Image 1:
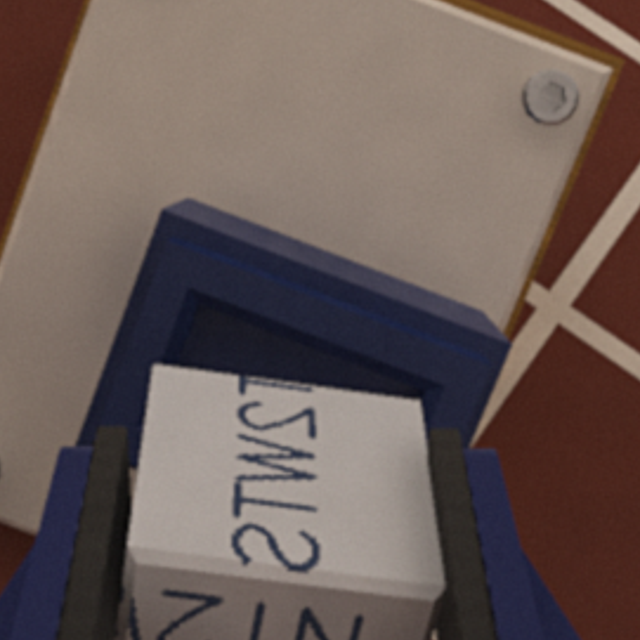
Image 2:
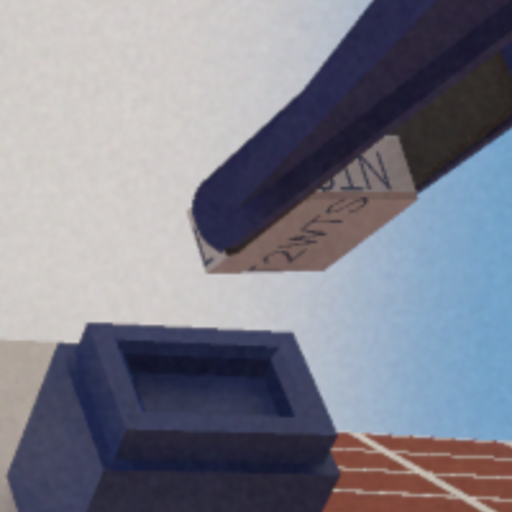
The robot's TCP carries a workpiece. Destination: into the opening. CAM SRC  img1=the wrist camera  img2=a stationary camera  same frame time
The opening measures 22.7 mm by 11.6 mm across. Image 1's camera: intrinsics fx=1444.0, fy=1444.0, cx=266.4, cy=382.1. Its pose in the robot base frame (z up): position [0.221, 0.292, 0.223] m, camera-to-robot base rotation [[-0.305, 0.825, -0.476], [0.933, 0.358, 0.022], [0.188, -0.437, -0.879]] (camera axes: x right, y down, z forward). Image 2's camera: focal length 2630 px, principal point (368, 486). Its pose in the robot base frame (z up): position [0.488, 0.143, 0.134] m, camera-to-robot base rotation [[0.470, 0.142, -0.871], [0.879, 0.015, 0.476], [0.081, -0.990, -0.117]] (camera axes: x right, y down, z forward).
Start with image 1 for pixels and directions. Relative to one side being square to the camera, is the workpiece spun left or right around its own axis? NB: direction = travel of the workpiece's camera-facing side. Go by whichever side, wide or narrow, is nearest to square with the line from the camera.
Right
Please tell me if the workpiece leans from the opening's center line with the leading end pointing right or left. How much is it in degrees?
2 degrees left
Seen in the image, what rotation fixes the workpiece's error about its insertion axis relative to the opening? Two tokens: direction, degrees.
clockwise 11
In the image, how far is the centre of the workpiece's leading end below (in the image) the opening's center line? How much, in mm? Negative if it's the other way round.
-3
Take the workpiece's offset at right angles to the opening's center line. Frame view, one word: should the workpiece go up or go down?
down
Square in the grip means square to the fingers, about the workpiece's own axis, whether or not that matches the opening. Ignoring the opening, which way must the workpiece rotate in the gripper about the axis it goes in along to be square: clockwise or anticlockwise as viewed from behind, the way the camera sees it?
anticlockwise
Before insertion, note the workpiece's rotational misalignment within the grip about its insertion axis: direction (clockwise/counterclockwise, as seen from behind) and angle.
Clockwise, 9°
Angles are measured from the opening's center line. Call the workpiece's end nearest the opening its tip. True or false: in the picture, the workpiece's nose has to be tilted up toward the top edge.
False
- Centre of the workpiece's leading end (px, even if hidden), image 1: (278, 426)
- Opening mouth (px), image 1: (289, 407)
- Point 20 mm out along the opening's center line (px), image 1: (282, 453)
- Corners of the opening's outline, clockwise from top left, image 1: (196, 305), (426, 394), (380, 507), (153, 420)
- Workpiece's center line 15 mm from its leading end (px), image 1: (277, 551)
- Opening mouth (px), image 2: (213, 378)
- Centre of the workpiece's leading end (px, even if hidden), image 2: (253, 243)
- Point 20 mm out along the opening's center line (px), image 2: (260, 271)
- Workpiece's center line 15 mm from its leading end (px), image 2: (317, 192)
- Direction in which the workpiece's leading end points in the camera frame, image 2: [-0.59, 0.37, 0.72]
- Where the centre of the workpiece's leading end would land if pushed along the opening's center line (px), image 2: (200, 366)
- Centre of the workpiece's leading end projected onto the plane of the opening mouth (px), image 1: (286, 378)
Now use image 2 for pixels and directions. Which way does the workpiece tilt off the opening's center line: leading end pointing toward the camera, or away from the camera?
Away
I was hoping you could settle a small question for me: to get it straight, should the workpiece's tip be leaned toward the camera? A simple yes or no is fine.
Yes
